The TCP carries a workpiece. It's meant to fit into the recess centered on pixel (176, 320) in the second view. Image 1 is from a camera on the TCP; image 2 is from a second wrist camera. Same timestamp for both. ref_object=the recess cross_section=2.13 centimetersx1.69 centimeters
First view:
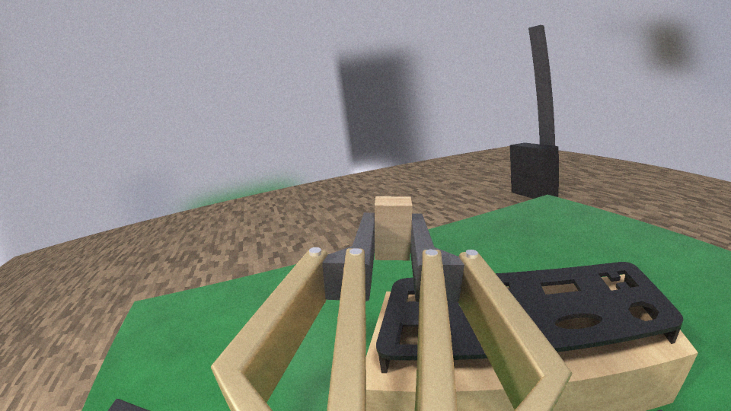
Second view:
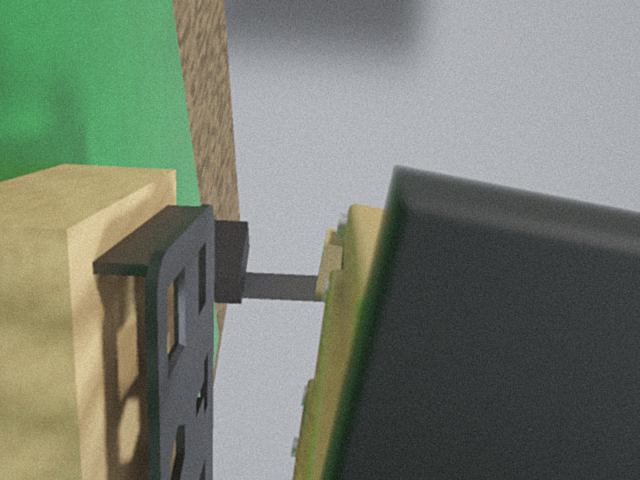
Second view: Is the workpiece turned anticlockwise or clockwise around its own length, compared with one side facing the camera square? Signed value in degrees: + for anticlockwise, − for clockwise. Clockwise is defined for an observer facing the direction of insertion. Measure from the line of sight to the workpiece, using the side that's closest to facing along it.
+24
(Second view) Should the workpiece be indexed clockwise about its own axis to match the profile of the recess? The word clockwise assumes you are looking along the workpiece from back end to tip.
Yes
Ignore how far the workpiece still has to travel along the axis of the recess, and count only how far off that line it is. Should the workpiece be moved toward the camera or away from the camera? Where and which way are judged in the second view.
toward the camera
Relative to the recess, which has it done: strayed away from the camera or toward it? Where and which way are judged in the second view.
away
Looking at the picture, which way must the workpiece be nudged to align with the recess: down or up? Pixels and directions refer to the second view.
Down
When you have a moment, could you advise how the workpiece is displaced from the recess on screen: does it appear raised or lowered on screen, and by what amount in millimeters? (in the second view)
Raised, 17.9 mm
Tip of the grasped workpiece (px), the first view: (392, 254)
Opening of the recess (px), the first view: (421, 332)
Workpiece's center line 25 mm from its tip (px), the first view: (393, 208)
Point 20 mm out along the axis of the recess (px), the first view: (419, 299)
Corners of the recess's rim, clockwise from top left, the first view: (402, 322), (442, 321), (441, 342), (398, 342)
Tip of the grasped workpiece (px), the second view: (320, 262)
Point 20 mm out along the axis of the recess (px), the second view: (251, 323)
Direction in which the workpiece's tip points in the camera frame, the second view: [-0.98, -0.19, 0.00]
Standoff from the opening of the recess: 3.80 cm
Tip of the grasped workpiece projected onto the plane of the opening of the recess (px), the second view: (189, 255)
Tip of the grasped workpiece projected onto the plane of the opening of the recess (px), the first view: (399, 315)
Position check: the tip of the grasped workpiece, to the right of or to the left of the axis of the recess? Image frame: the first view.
Left
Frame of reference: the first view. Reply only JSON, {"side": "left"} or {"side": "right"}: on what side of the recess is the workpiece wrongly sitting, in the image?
{"side": "left"}
